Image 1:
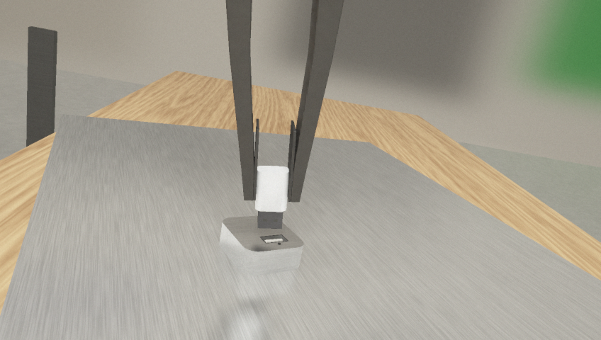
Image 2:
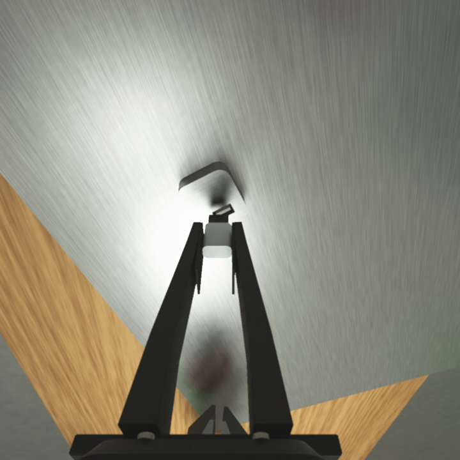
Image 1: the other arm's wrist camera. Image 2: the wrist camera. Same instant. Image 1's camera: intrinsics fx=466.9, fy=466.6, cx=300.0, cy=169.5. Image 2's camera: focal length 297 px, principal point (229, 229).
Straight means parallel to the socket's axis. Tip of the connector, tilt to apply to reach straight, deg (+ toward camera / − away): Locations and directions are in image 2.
-3°
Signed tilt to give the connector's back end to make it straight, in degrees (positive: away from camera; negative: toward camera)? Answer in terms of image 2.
-3°
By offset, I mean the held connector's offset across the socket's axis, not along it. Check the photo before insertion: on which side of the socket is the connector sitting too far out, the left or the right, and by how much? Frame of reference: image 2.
The left, 4.0 mm
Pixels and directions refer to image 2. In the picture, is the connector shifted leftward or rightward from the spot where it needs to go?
It's shifted leftward.
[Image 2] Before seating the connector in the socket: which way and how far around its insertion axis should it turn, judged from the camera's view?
counterclockwise 26°
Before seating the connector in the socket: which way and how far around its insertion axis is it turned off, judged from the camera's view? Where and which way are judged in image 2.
clockwise 26°
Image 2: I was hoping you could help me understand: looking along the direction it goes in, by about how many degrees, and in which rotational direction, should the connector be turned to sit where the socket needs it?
26° counterclockwise
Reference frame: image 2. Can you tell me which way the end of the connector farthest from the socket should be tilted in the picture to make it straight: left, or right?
Right
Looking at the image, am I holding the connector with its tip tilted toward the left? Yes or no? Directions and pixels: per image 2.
No
